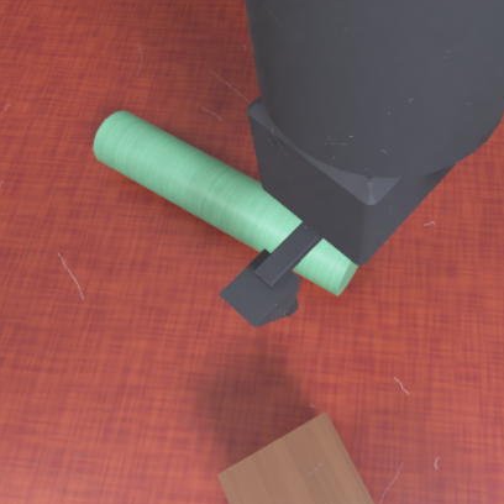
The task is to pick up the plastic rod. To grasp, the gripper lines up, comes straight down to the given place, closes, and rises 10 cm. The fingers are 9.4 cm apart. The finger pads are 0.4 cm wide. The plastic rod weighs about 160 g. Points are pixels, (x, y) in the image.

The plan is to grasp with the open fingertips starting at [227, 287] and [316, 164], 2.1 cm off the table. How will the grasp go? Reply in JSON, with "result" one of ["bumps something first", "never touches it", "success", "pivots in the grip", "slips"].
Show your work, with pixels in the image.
Way in: clear.
The fingers overlap it by 1.6 cm from their tips.
Width at the pads: 3.5 cm
Once gripped, the pads press on it about 10° from head-on.
Weight: about 160 g
Center of mass: [227, 199], 3.4 cm horizontally from the middle of where it's gripped
The pads can hold that.
Answer: {"result": "success"}
